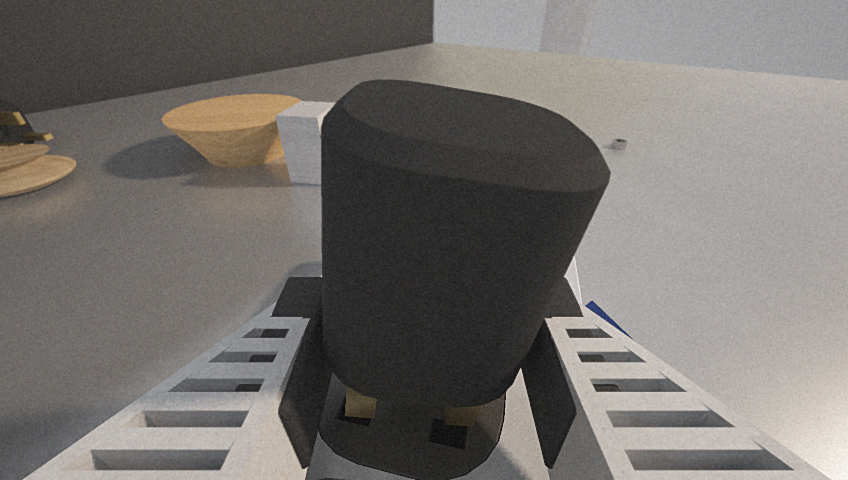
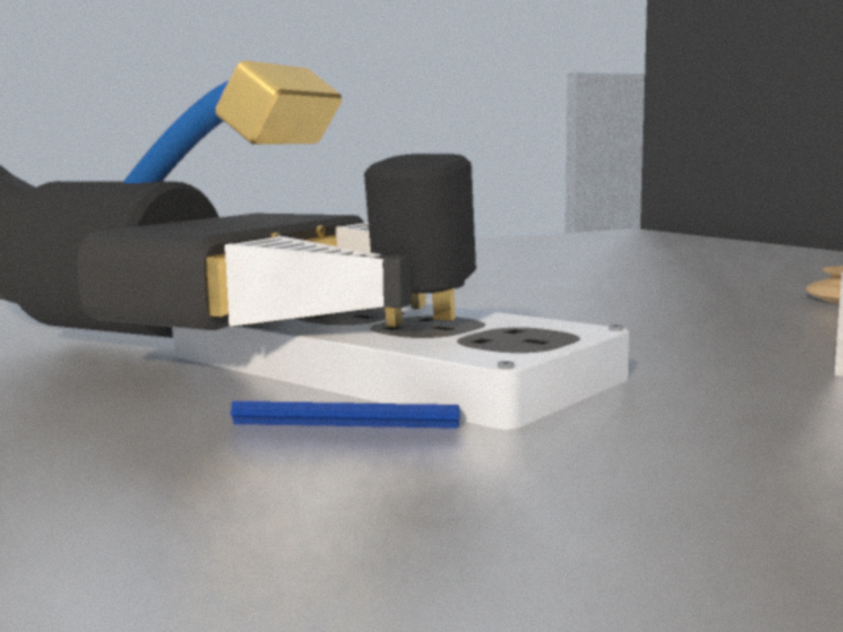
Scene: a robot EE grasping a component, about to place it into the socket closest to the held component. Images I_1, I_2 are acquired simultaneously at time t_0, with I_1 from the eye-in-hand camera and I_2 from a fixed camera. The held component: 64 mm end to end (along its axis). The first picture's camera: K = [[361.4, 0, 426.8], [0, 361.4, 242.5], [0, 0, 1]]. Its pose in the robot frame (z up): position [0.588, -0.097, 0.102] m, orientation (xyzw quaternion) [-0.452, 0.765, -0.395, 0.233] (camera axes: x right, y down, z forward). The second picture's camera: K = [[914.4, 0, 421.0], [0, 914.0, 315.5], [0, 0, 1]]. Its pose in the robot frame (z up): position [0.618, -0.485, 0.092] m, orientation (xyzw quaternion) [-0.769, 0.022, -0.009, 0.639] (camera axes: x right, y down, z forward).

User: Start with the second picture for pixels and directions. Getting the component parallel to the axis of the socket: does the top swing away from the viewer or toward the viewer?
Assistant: away

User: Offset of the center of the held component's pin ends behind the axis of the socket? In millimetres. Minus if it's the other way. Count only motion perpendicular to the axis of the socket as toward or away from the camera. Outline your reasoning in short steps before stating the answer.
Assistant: The second picture: bottom at (427, 317), socket at (428, 326)
The first picture: bottom at (411, 377), socket at (412, 384)
Let g be the gap along the axis, d the offset away from the second picture's camera, and s the offset to the right in the second picture
s ≈ -0.2 mm
In the second picture it looks 3.4 mm out along the axis: 0.98 g + 0.19 d = 3.4
In the first picture it looks 0.0 mm across the axis (right is positive): -0.93 d - 0.37 s = 0.0
Solving: g = 3.5 mm, d = 0.1 mm
=> +0.1

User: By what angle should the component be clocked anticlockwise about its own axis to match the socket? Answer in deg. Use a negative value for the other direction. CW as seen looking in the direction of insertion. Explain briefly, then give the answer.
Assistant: Across its bottom, its midline runs from (402, 315) to (453, 320)
Matched to the socket, that would run from (406, 313) to (450, 322)
So it's rolled about 13° anticlockwise
=> -13

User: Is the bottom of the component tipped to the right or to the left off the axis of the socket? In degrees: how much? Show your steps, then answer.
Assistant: Bottom at (427, 317)
50 mm back along its center line: (420, 196)
If it were straight, that would be at (426, 194)
The difference has a component of 6.2 px to the left
At about 2.54 px/mm, that's 6.2 / 2.54 = 2.4 mm
Its top leans asin(2.4 / 50) = 3° that way, so its bottom points to the right
=> 3° right
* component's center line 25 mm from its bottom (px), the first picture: (427, 303)
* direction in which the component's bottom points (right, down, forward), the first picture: [-0.16, 0.82, 0.55]
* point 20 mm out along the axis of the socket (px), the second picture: (427, 277)
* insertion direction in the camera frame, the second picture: [0.01, 0.98, 0.18]
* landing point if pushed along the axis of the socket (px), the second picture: (428, 326)
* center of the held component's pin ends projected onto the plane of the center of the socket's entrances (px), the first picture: (412, 385)
